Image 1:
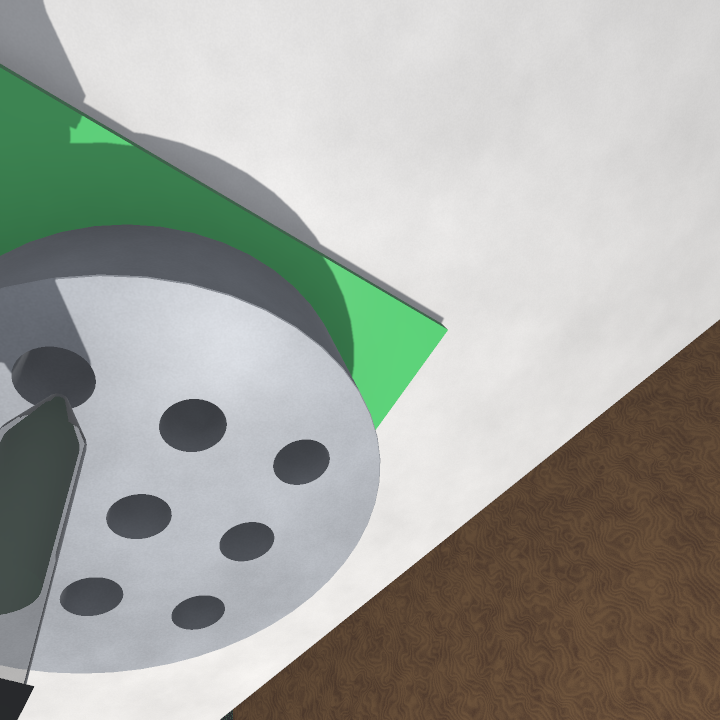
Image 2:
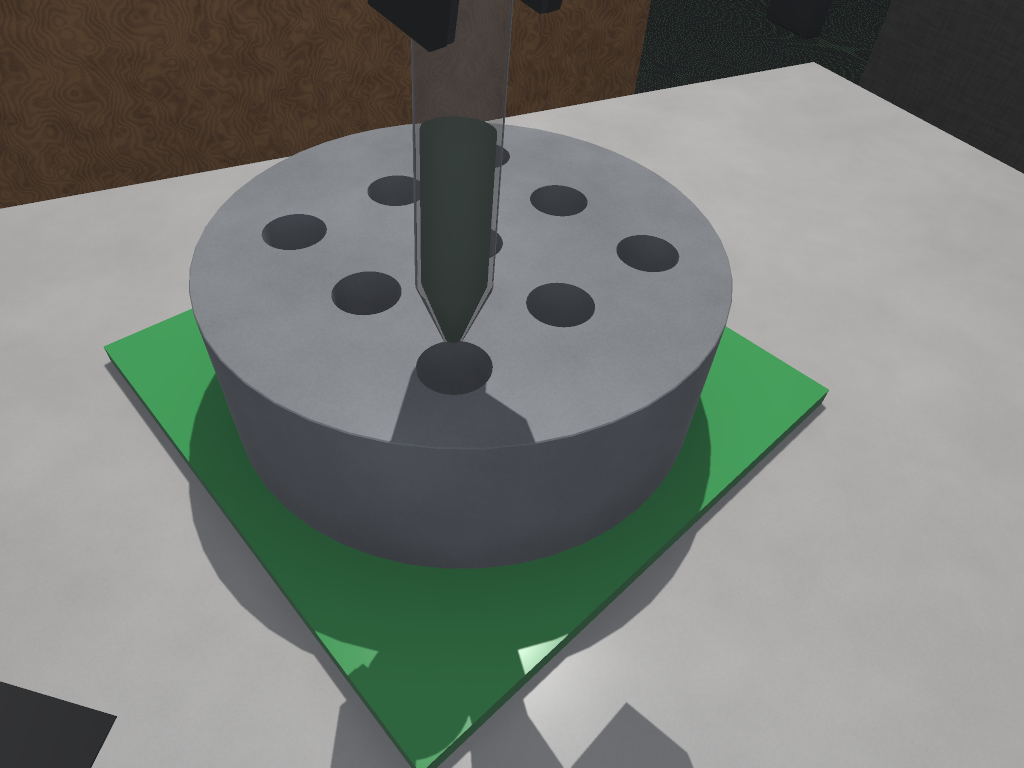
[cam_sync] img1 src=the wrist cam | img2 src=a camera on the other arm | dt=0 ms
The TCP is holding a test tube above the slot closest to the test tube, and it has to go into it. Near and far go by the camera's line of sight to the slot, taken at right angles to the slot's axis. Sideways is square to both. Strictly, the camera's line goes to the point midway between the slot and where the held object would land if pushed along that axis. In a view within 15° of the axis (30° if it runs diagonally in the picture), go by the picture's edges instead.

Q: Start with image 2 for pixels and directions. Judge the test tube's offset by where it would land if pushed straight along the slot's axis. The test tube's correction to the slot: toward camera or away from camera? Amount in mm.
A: Toward camera, 3.9 mm.
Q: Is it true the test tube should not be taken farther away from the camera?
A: Yes
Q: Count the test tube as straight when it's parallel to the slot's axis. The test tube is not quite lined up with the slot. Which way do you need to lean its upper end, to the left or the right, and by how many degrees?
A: To the left, 2°
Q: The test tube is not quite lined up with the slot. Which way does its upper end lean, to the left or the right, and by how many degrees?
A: To the right, 2°
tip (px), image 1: [58, 400]
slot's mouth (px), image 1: [54, 379]
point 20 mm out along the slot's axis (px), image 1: [35, 417]
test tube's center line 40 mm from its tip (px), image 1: [18, 510]
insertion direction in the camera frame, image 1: [-0.27, -0.46, 0.84]
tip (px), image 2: [452, 340]
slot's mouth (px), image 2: [454, 366]
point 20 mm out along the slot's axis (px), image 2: [453, 313]
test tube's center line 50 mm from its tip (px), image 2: [457, 170]
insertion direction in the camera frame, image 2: [-0.05, 0.69, 0.72]
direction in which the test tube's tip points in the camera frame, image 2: [-0.08, 0.76, 0.64]
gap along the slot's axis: 6.6 mm
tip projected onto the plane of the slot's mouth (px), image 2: [453, 357]
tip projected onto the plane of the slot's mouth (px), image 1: [63, 389]
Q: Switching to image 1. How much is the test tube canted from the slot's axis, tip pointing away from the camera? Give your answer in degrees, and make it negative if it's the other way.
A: -5
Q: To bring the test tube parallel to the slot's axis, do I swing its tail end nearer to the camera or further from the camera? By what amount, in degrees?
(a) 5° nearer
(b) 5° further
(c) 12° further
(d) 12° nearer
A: a
